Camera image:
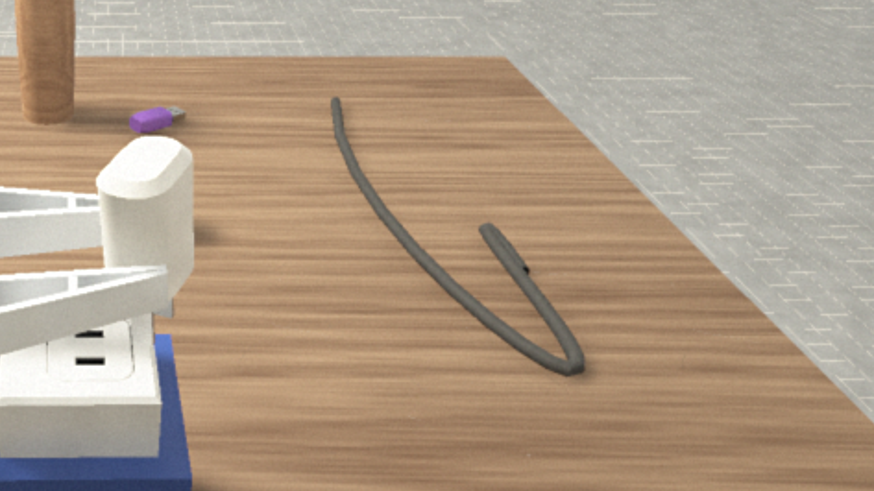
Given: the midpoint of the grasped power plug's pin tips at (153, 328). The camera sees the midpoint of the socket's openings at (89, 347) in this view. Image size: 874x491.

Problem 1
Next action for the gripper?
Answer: Swing the grasped power plug's rear end 5 degrees to the right and 4 degrees further from the camera, pivoting on its lower end. Roll it 29 degrees anticlockwise, as seen from its rear end. Move the grasped power plug 17.7 mm to the left and 1.7 mm nearer to the camera. Then push it straight in.
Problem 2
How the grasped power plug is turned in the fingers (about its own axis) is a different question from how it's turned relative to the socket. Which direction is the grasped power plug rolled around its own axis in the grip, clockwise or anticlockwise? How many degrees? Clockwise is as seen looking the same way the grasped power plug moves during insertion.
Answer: 29 degrees clockwise
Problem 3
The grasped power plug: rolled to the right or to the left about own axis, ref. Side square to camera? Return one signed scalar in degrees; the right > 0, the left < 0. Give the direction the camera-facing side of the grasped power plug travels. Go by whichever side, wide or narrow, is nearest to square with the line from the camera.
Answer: -27
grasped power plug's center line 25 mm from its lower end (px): (149, 255)
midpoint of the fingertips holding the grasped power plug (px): (162, 251)
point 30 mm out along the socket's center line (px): (89, 255)
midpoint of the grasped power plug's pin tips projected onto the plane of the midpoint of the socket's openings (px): (152, 345)
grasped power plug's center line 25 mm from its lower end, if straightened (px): (157, 251)
